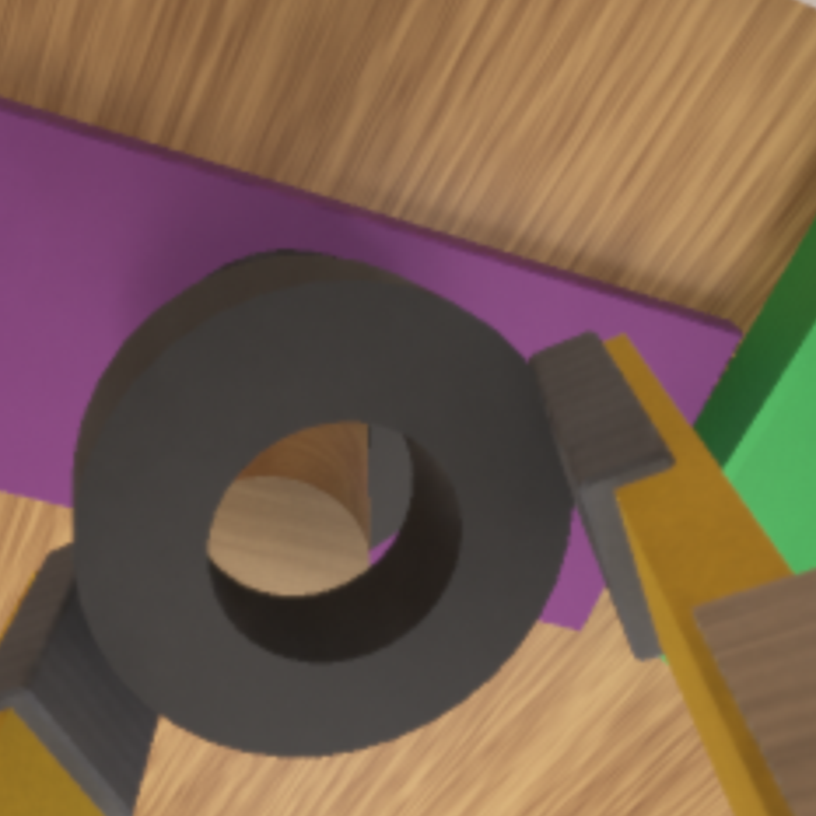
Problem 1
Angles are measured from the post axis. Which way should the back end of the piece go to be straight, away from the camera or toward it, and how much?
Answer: Away from the camera, 9.0 degrees.
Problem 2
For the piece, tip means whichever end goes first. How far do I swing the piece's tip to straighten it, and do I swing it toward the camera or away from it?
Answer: 9.0°, toward the camera
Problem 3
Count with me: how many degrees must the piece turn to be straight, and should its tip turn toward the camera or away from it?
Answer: 9.0 degrees, toward the camera.
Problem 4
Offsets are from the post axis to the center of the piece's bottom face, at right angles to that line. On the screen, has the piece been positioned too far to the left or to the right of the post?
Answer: It has been positioned too far to the right.
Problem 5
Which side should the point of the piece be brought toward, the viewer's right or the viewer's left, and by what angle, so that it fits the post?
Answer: The viewer's right, 14.3°
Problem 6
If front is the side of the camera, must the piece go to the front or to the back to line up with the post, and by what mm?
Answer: To the back, 14.4 mm.
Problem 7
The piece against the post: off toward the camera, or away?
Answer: toward the camera
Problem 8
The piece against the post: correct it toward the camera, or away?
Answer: away
